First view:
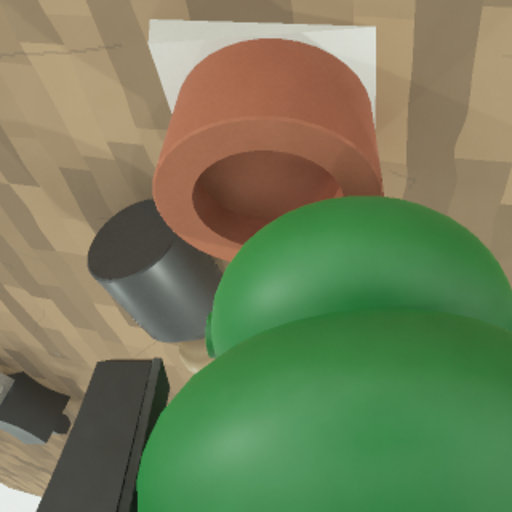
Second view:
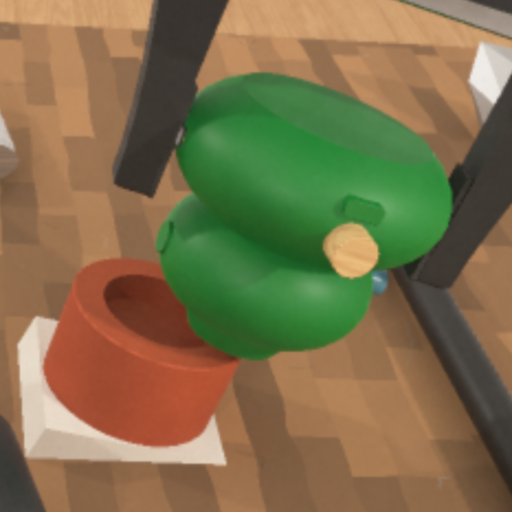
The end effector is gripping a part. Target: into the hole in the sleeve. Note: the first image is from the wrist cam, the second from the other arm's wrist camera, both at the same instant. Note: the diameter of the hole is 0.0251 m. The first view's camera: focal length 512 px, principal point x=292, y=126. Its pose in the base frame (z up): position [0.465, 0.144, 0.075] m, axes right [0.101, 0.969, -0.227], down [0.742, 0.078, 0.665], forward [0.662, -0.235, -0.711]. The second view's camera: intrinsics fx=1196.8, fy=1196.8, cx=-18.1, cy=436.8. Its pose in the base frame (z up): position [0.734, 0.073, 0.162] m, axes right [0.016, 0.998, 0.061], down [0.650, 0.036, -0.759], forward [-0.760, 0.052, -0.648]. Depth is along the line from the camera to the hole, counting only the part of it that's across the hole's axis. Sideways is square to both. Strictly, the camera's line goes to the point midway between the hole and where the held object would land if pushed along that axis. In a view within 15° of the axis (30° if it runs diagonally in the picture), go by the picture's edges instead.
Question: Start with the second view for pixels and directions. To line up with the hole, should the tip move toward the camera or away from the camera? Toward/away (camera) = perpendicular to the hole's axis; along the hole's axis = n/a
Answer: away
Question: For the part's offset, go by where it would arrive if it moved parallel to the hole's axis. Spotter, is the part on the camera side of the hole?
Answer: Yes
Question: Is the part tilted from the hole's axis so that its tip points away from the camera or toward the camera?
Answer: toward
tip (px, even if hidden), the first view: x=350, y=237
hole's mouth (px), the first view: x=268, y=204
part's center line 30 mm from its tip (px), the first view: x=372, y=427
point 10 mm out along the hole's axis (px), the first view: x=264, y=256
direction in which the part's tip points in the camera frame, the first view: [0.00, -0.60, 0.80]
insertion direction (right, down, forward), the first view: [0.02, -0.67, 0.74]
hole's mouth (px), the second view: x=161, y=310
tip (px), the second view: x=231, y=333
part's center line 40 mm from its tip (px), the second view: x=319, y=153
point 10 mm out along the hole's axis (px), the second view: x=179, y=270
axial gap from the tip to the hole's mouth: 2.4 mm
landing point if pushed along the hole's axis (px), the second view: x=226, y=343
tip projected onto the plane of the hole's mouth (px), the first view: x=349, y=226
